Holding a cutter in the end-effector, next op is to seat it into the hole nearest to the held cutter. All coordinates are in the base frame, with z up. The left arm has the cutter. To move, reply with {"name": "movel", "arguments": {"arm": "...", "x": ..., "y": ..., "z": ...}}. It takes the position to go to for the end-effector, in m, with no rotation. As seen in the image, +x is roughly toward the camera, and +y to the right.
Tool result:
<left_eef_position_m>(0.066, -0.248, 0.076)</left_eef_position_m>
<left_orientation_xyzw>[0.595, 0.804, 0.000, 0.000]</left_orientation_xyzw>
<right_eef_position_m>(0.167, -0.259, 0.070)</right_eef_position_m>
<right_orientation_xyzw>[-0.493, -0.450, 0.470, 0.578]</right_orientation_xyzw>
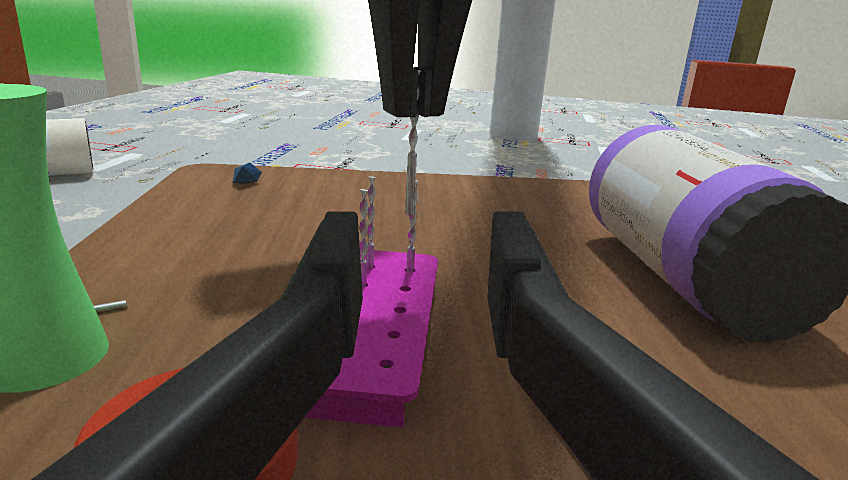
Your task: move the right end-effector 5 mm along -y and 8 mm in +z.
{"name": "movel", "arguments": {"arm": "right", "x": 0.167, "y": -0.264, "z": 0.078}}
